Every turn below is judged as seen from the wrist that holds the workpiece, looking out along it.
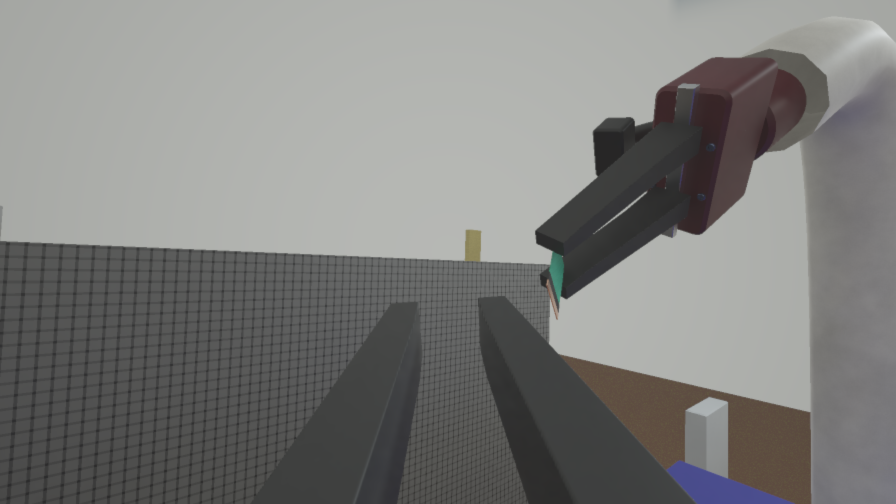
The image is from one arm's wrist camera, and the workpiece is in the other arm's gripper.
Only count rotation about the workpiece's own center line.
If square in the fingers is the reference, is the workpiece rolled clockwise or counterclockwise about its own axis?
Clockwise
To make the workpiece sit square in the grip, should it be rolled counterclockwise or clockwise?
Counterclockwise
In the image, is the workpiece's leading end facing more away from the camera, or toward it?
Toward
